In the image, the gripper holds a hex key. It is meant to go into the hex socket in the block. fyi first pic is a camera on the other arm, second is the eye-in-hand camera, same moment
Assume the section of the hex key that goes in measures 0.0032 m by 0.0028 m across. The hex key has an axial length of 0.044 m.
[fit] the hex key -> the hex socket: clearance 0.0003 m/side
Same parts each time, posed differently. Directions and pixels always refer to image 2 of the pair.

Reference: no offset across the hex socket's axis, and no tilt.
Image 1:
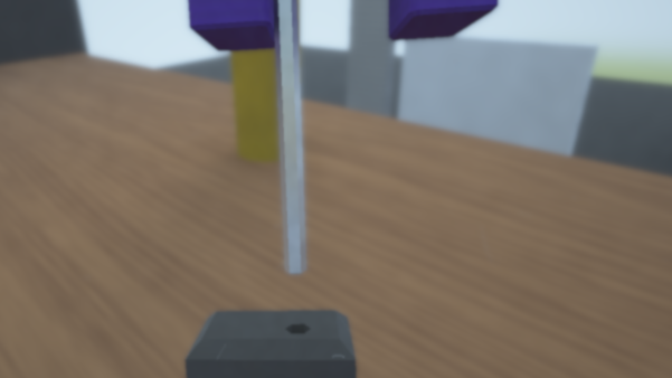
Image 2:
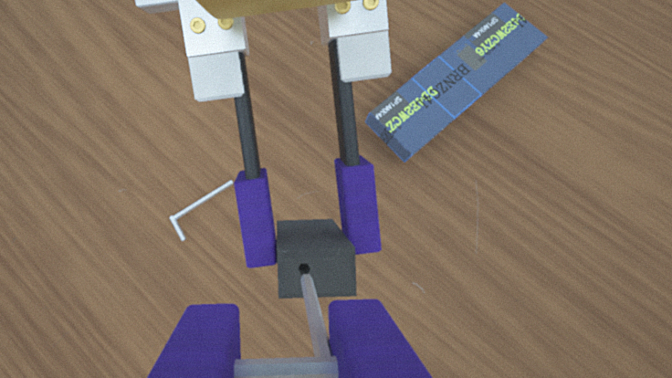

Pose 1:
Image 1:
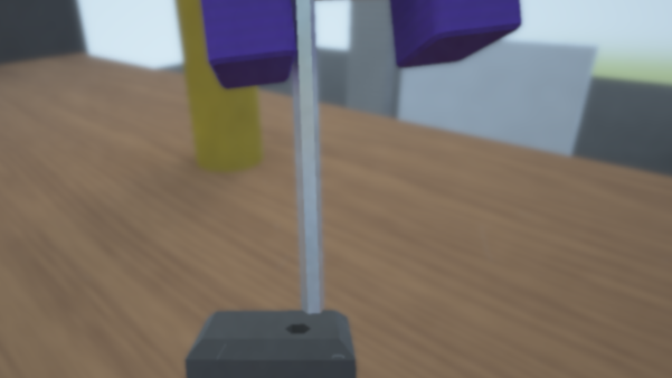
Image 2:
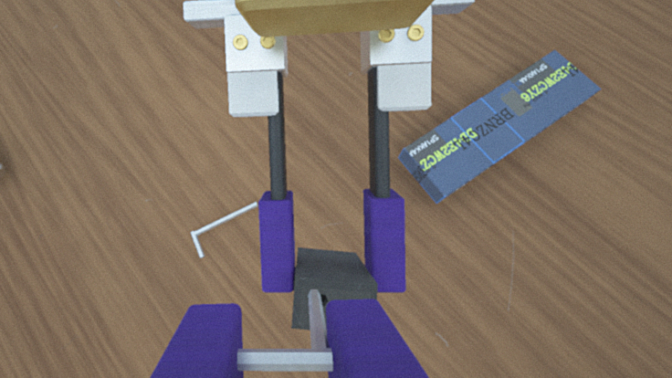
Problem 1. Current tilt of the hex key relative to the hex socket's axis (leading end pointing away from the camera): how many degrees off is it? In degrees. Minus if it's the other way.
+3

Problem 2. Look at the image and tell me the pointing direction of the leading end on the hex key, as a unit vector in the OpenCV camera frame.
[0.07, 0.13, 0.99]

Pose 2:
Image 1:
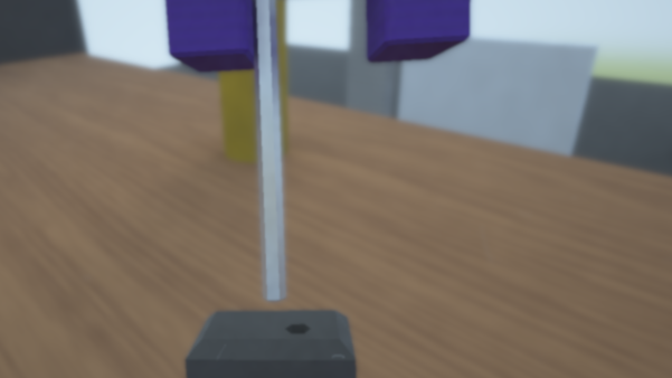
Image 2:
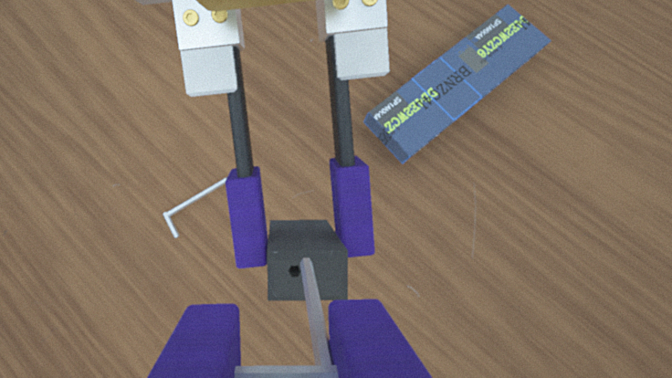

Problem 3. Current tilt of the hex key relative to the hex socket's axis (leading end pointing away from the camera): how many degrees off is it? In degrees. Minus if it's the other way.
-8

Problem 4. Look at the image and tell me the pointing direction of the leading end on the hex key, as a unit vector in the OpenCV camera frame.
[0.00, -0.14, 0.99]

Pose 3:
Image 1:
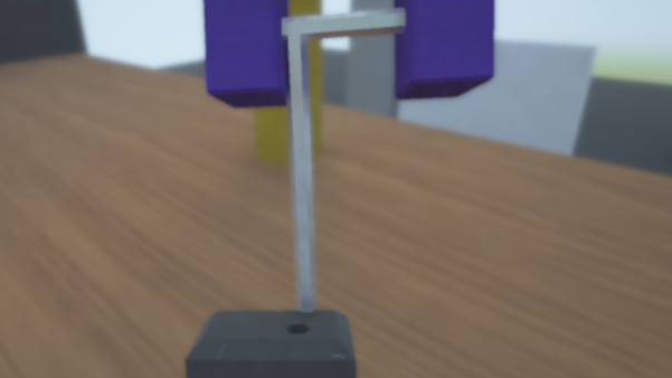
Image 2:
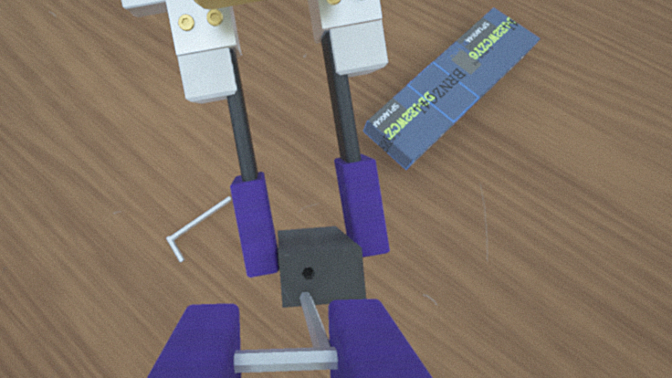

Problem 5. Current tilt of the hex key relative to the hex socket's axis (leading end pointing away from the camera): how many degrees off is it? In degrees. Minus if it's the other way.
+4

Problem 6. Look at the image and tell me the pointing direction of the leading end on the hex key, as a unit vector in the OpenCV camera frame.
[0.00, 0.15, 0.99]
